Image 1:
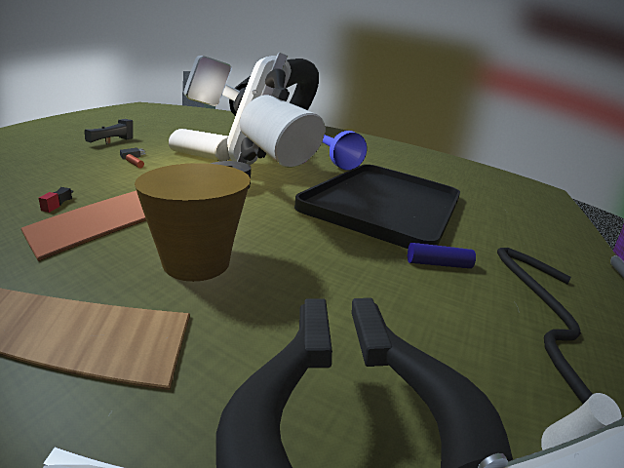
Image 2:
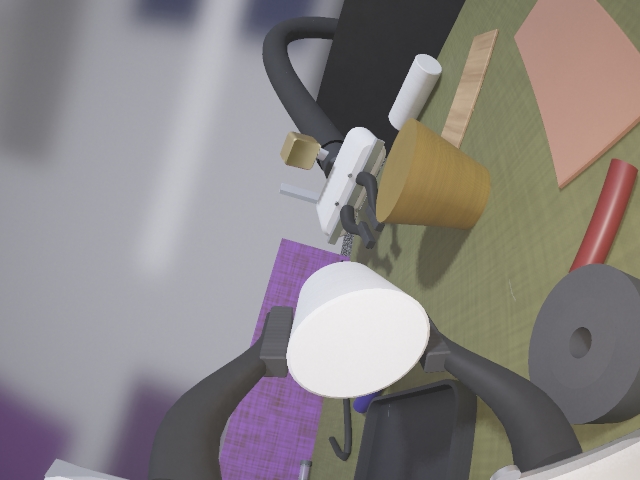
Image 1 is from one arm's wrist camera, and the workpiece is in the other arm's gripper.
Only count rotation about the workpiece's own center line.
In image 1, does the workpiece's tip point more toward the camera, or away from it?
toward

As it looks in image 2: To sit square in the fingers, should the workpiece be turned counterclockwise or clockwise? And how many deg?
21.9 degrees clockwise
